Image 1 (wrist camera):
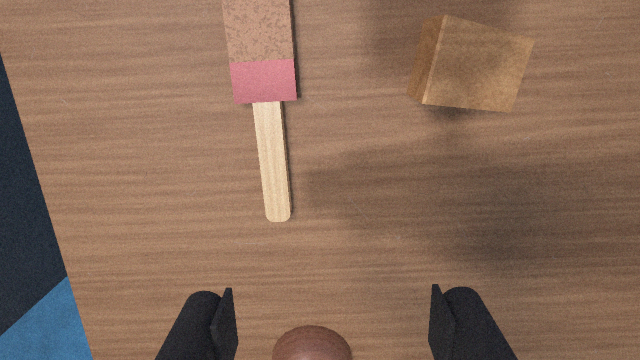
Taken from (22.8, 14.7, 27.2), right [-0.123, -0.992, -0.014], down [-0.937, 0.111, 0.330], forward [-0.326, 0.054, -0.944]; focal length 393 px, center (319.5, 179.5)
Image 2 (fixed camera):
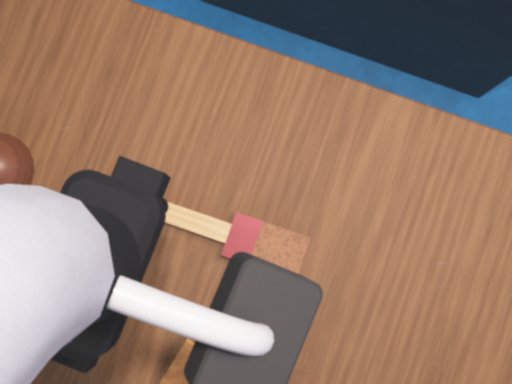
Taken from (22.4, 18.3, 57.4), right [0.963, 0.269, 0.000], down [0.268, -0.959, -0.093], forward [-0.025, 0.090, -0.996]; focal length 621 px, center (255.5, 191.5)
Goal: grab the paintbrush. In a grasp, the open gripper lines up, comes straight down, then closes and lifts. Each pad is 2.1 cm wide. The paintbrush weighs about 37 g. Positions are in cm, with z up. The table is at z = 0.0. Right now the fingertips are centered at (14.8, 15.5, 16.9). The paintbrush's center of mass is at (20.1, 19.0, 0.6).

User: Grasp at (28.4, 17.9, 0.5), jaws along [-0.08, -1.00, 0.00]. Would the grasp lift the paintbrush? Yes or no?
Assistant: No
